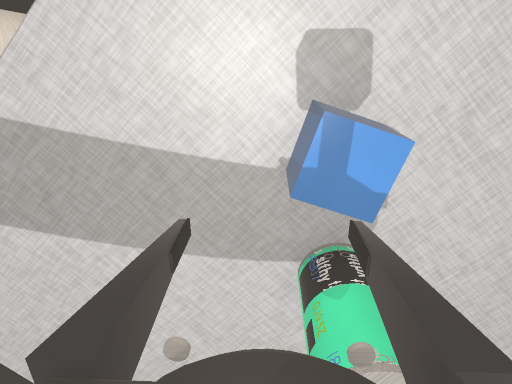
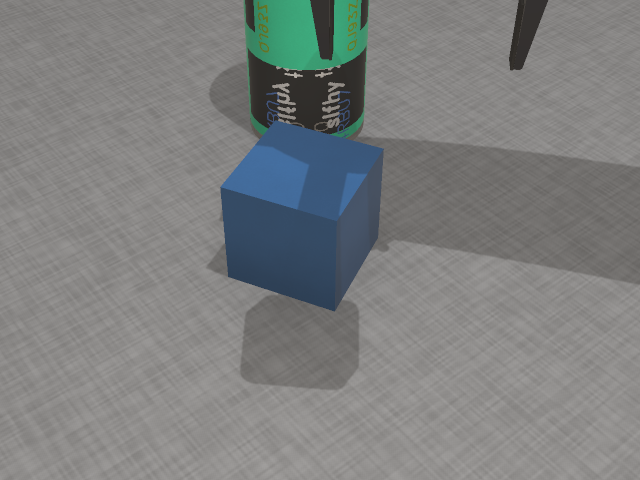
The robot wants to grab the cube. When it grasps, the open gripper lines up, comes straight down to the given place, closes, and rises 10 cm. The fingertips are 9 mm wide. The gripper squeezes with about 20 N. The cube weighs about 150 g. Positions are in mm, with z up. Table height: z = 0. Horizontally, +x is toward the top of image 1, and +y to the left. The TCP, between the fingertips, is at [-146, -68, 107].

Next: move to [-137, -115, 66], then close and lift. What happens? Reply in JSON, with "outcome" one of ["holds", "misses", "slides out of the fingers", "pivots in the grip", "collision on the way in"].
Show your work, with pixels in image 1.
Open fingertips: [286, 179] and [417, 180]
Their height above the table: 66 mm
Way in: clear.
Between the pads: nothing. They close 11 mm short of it.
Answer: {"outcome": "misses"}
